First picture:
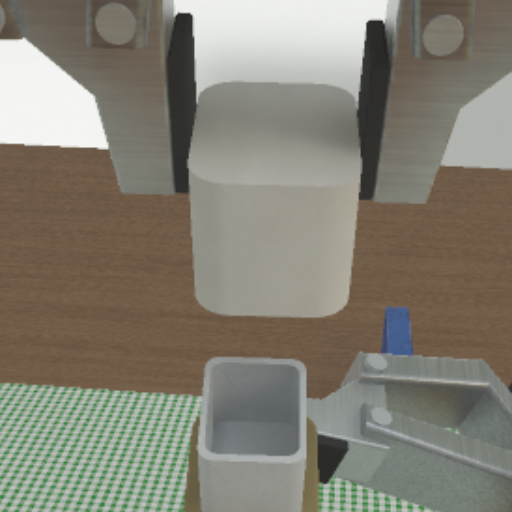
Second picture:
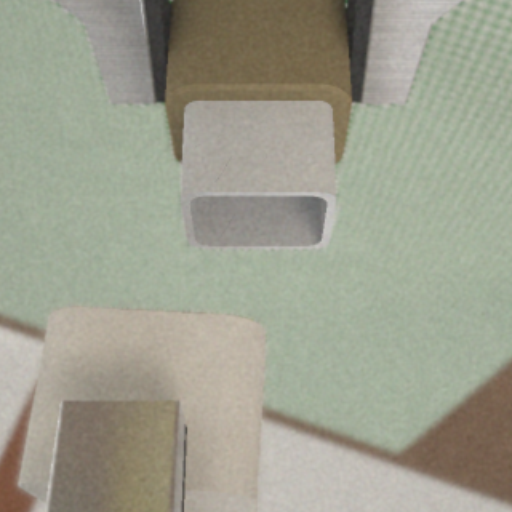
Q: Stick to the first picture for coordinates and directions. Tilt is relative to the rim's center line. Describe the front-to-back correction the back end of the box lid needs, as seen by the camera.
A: Leaning toward the camera
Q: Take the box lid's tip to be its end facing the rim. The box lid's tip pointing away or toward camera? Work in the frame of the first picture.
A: toward
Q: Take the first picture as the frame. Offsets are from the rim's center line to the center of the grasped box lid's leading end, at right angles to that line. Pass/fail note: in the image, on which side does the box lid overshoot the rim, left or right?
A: Right
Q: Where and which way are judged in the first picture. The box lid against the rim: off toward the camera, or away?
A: away
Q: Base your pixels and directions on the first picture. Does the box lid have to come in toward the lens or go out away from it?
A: in
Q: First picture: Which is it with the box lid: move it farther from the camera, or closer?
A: Move it closer to the camera, 12.8 mm.
